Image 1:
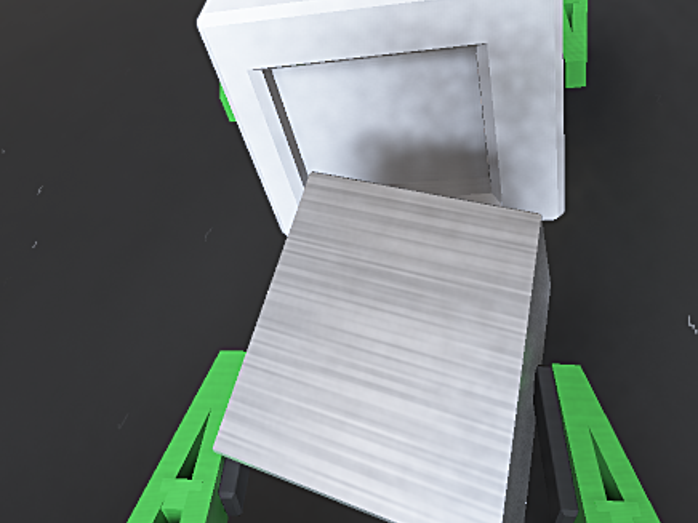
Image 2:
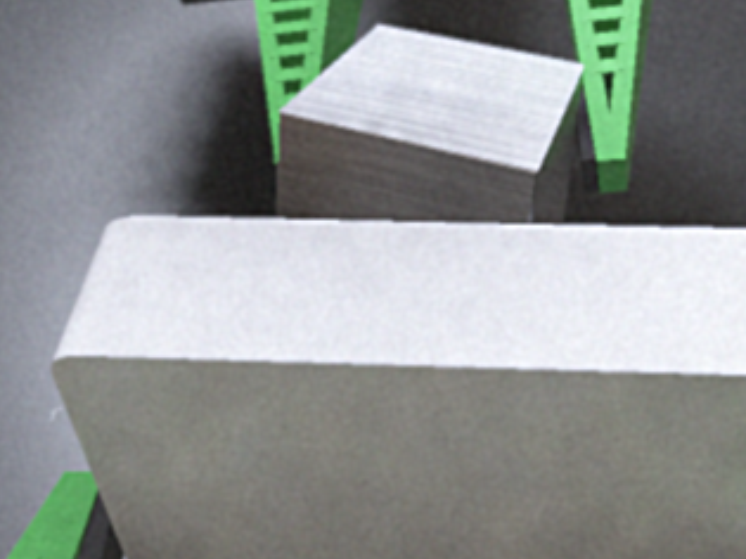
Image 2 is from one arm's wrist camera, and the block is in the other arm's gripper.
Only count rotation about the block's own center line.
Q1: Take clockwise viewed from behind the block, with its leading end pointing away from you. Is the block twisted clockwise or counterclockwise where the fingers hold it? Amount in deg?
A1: 13° counterclockwise
